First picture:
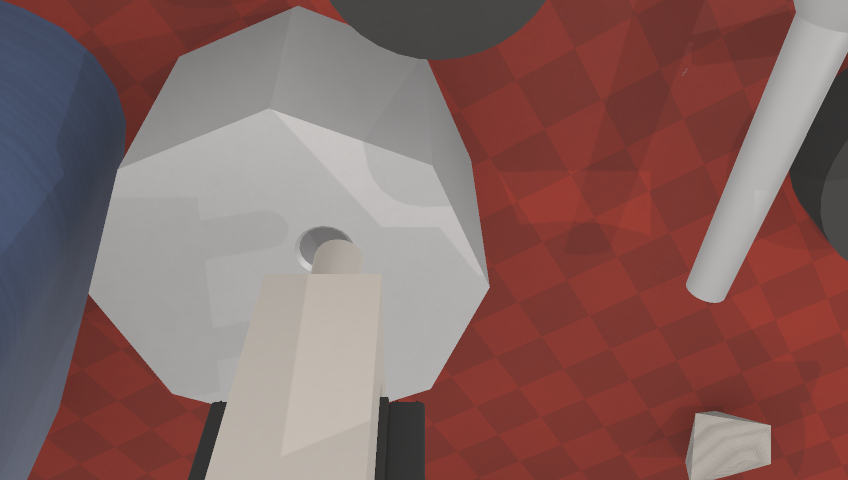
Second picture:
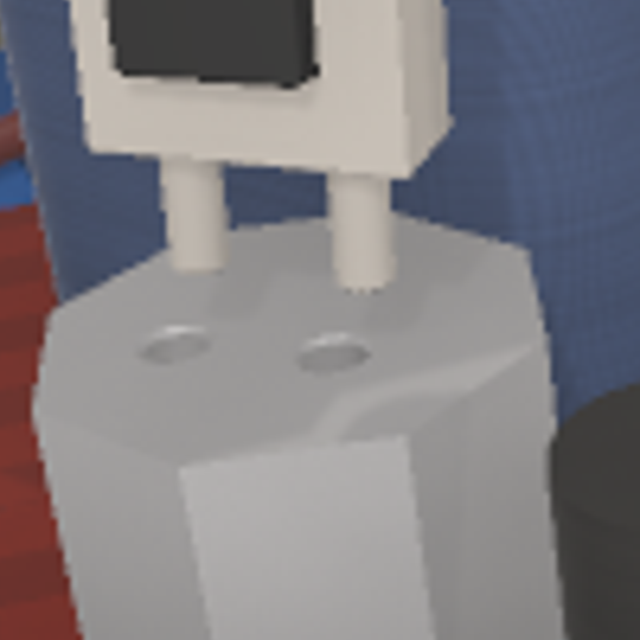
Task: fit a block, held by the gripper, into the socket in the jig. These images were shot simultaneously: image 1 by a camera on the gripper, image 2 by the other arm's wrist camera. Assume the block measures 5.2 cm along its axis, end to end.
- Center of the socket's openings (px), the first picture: (329, 301)
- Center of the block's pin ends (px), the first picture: (343, 315)
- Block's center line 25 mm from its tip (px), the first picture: (323, 455)
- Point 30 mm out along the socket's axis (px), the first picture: (312, 460)
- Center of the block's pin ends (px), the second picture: (283, 273)
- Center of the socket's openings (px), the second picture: (252, 348)
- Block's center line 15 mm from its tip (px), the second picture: (270, 140)
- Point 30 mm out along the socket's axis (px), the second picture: (208, 91)
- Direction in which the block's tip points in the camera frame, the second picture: [0.03, 0.90, 0.43]
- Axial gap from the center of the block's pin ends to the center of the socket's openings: 11 mm
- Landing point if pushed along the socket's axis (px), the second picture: (298, 365)
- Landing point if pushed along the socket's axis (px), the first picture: (347, 265)

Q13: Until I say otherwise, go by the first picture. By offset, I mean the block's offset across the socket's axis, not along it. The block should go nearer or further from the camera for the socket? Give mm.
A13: Further, 7 mm.

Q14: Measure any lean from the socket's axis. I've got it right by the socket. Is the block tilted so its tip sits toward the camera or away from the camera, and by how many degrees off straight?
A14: Tip away from the camera, 2.9°

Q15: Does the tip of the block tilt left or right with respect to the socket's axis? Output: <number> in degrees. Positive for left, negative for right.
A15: -1.9

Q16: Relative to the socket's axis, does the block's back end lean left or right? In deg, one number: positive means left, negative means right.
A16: 1.9
